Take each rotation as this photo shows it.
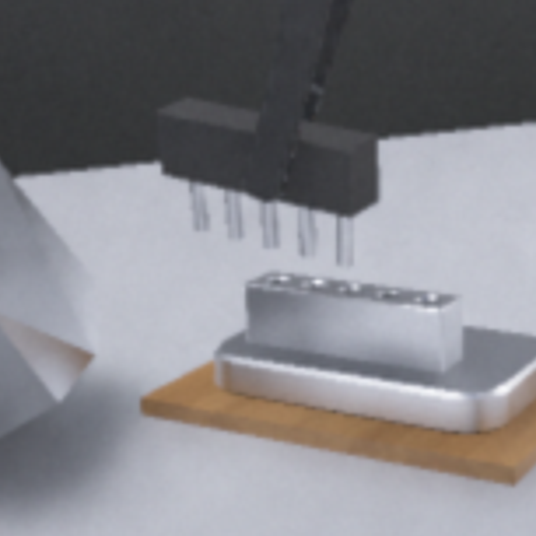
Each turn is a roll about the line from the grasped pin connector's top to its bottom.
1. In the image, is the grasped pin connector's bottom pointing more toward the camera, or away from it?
Away
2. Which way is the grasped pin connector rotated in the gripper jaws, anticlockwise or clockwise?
Clockwise
